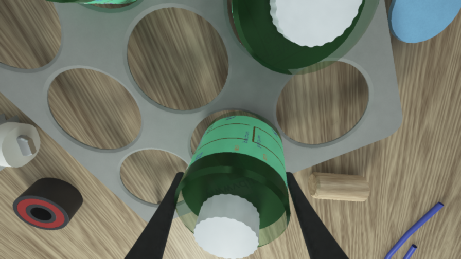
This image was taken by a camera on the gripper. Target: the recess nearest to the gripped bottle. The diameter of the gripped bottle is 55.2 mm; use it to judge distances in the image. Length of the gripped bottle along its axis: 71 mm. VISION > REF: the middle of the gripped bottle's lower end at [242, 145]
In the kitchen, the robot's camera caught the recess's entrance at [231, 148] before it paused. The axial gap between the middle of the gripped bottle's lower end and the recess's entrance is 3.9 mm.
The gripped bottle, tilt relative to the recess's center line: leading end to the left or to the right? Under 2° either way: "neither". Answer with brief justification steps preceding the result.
Leading end at [242, 145]
50 mm back along its center line: [232, 200]
If it were straight, that would be at [246, 201]
The difference has a component of 14.3 px to the left
At about 1.99 px/mm, that's 14.3 / 1.99 = 7.2 mm
Its rear end leans asin(7.2 / 50) = 8° that way, so its leading end points to the right
So: Right

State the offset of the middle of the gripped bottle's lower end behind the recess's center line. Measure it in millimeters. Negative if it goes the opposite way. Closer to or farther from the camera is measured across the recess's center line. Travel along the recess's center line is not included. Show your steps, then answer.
Leading end at [242, 145], recess at [231, 148]
Gap along the axis ≈ 3.9 mm
Pushed straight in, it lands at [241, 142]
Its miss has a component of 4.9 px toward the viewer
Scale that way ≈ 1.15 px/mm
Offset = 4.9 / 1.15 = 4.3 mm
So: -4.3

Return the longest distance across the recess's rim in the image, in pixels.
83 px

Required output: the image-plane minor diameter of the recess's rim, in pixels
68 px

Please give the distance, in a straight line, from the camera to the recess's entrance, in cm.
15.8 cm

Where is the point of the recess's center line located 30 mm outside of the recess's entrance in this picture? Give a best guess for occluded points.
[231, 176]

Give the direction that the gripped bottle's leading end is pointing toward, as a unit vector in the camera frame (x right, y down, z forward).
[0.14, -0.48, 0.86]

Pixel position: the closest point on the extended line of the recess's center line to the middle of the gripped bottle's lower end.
[231, 151]
